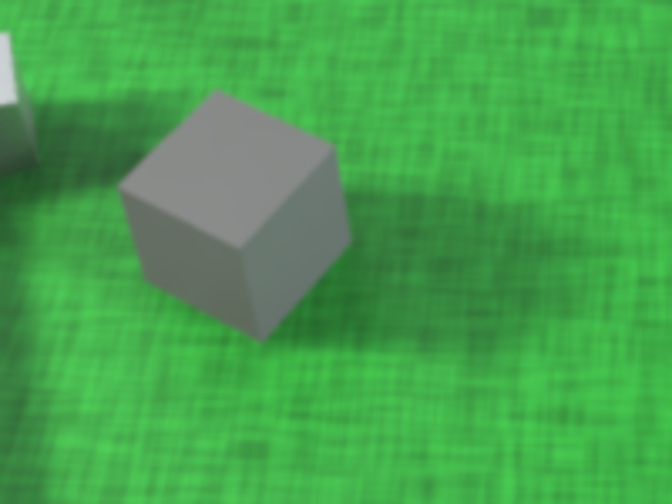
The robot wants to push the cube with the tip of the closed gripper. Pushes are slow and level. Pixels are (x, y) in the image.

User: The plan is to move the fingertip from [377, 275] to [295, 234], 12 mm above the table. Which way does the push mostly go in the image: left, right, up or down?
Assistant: left

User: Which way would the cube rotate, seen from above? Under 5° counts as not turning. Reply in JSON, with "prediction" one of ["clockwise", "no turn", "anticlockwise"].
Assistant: {"prediction": "anticlockwise"}
